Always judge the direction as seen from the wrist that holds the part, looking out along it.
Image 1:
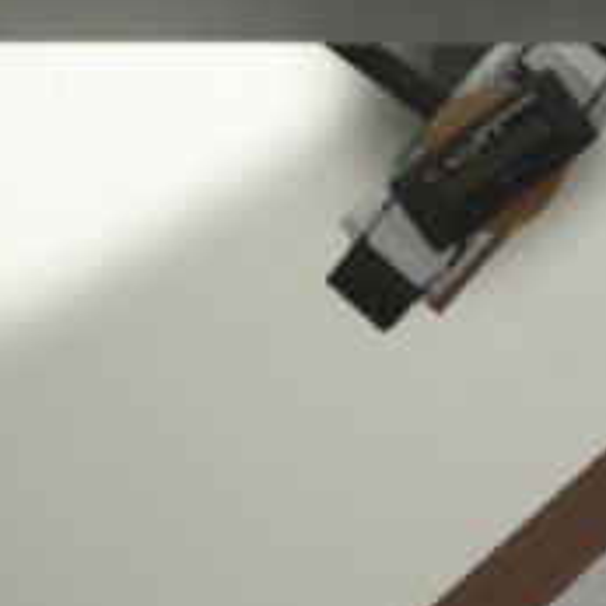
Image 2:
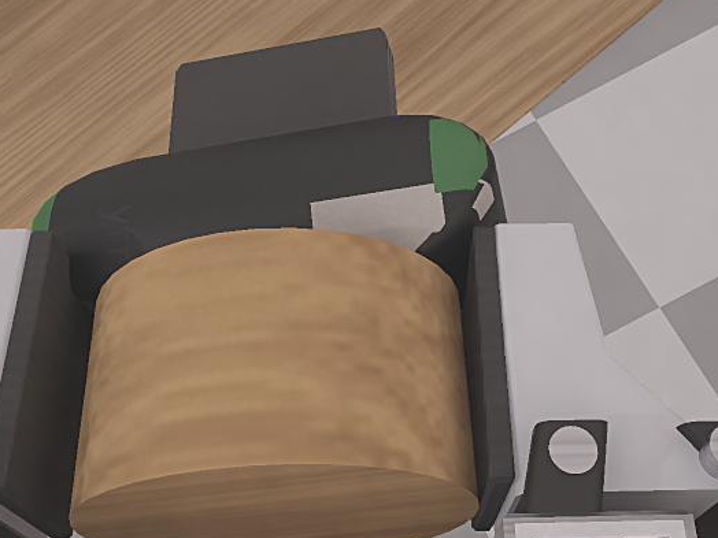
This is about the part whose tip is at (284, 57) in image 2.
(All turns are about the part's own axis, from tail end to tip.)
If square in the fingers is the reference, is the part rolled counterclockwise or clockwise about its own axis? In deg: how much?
Counterclockwise, 12 degrees

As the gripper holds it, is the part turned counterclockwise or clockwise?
Counterclockwise
